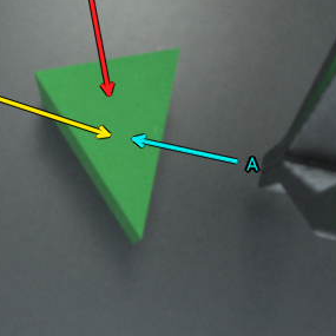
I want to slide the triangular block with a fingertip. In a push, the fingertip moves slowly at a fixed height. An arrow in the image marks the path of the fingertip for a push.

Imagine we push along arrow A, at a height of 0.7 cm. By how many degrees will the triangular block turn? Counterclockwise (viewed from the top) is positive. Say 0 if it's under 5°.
0
